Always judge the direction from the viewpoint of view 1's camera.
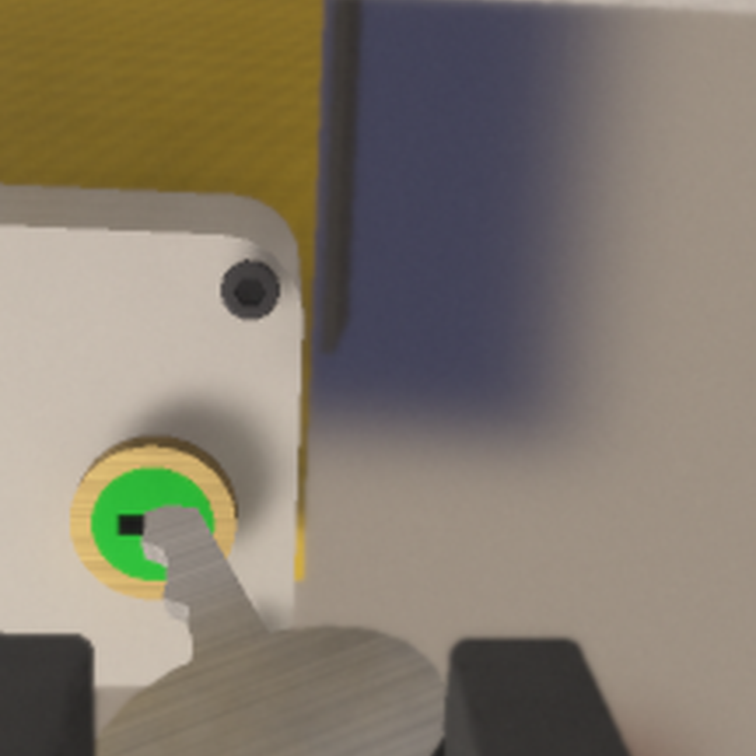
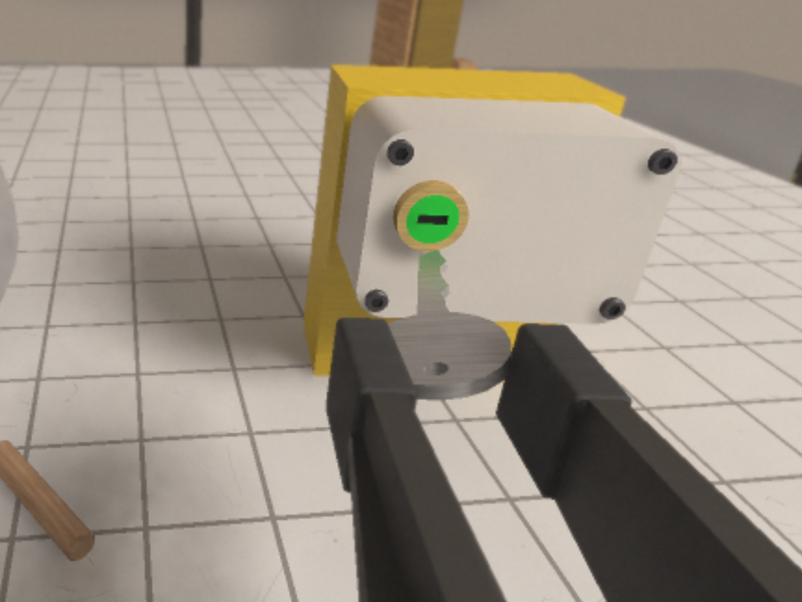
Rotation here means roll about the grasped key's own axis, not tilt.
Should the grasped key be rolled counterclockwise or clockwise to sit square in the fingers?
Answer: Clockwise

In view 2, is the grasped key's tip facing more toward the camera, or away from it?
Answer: Away
